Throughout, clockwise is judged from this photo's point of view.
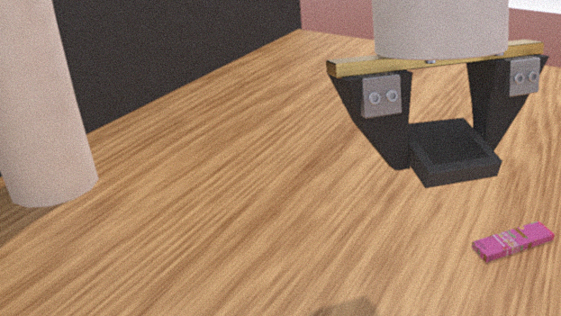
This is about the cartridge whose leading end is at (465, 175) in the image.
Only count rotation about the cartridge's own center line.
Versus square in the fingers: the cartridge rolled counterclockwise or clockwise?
Clockwise
